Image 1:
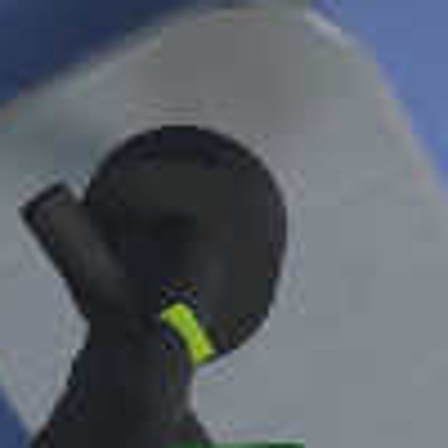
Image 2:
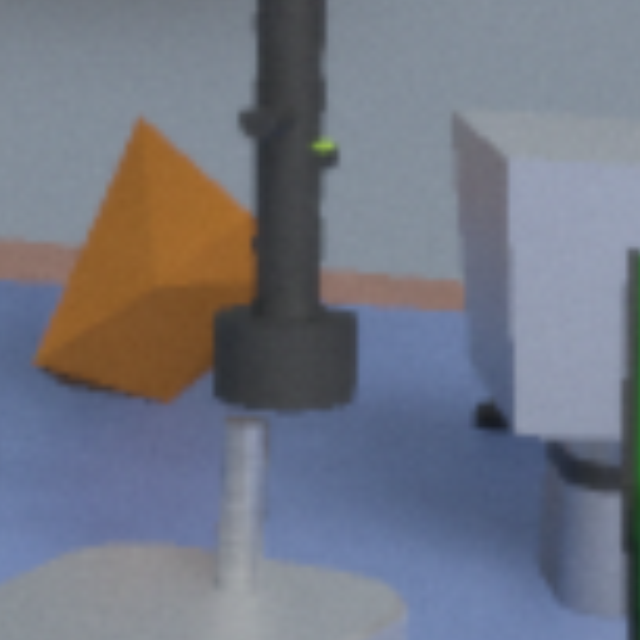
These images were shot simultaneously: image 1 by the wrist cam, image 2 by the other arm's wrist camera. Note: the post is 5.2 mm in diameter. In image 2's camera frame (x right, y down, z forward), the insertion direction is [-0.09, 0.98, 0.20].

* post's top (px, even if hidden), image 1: [166, 262]
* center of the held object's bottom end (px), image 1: [185, 225]
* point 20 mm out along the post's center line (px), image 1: [142, 345]
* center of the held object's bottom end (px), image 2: [285, 397]
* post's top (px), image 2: [247, 421]
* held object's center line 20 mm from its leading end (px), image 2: [288, 221]
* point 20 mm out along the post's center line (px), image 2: [257, 245]
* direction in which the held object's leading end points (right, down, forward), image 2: [-0.04, 0.98, 0.20]
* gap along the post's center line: 3 mm
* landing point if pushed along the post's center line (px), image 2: [283, 421]
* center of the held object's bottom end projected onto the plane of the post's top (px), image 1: [188, 215]

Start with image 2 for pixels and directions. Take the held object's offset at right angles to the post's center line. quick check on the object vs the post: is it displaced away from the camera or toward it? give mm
away from the camera, 1 mm

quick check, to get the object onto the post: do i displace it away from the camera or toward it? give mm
toward the camera, 1 mm

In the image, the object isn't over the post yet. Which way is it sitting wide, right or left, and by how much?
Right, 4 mm

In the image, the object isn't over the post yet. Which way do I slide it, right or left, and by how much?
Left, 4 mm

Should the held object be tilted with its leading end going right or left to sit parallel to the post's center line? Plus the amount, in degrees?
2° left

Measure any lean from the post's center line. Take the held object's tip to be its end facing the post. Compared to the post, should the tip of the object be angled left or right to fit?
Left.

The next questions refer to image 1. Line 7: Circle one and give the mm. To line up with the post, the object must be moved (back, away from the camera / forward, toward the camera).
Back, away from the camera, 4 mm

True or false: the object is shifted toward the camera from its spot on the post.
True
